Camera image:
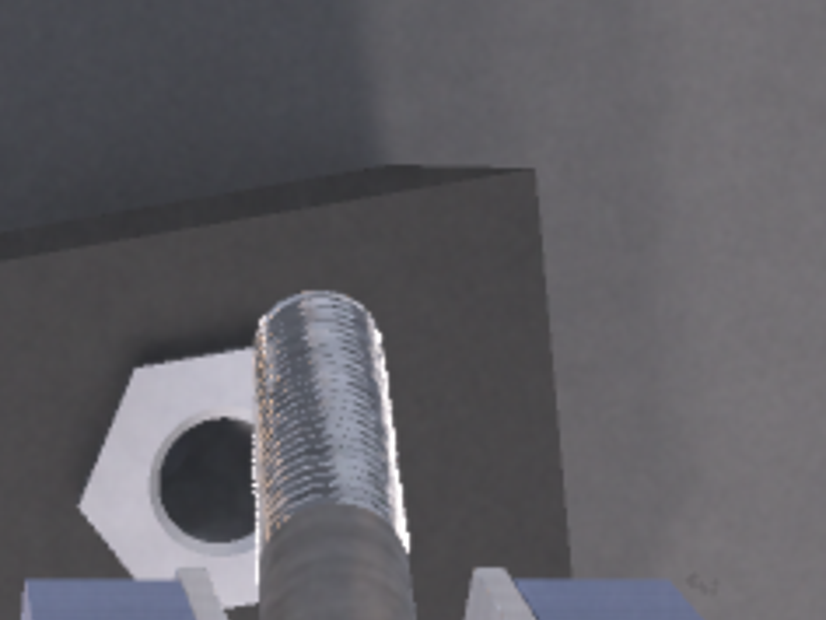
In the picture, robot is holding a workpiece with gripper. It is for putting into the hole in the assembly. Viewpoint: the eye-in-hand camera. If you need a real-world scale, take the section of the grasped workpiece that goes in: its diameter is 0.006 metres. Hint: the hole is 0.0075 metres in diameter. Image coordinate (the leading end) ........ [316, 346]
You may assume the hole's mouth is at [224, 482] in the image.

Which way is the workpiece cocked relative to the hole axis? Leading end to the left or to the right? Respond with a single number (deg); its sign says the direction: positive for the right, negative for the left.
11
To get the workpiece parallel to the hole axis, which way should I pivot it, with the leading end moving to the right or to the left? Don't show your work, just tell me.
left
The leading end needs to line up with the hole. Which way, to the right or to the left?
right
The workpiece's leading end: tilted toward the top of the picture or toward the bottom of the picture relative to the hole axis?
up
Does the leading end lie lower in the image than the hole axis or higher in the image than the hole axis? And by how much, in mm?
higher, 10 mm
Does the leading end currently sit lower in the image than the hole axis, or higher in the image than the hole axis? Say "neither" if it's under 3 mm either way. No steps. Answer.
higher
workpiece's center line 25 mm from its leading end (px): [334, 593]
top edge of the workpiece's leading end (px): [320, 288]
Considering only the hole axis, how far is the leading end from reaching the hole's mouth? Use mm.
Can't tell exactly from nearly end-on: about 15 to 32 mm. A look from the side would help.
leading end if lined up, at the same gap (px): [362, 559]
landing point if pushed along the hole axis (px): [184, 308]
